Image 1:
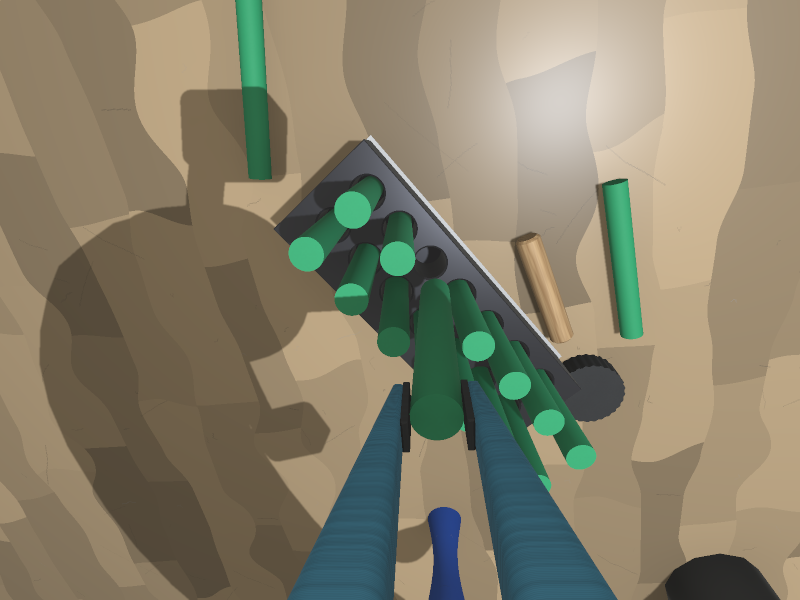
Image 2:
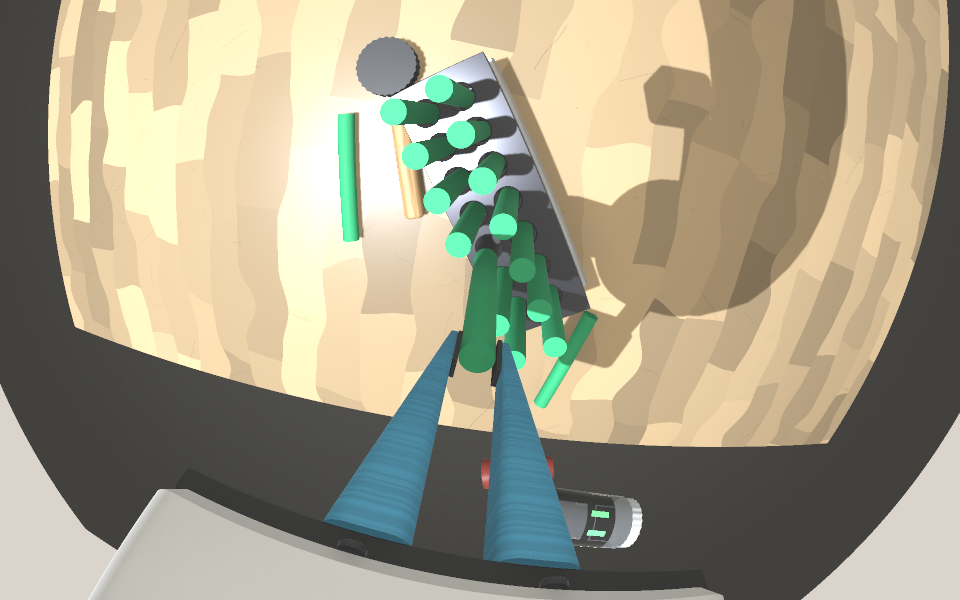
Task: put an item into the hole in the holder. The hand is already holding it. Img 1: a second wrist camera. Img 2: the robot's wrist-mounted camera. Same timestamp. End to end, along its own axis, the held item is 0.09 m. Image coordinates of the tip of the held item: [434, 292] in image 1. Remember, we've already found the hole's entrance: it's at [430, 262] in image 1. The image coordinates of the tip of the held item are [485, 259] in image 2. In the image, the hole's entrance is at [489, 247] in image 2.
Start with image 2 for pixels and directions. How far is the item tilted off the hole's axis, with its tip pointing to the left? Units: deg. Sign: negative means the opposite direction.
4
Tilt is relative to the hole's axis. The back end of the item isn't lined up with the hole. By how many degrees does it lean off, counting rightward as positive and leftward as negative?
+4°
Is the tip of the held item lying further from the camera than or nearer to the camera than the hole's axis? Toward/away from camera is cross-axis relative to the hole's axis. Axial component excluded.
nearer
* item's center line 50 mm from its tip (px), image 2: [481, 302]
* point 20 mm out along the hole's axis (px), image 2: [486, 258]
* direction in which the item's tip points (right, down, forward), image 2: [0.04, -0.45, 0.89]
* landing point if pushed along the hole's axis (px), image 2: [490, 240]
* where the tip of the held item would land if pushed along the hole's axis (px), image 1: [430, 271]
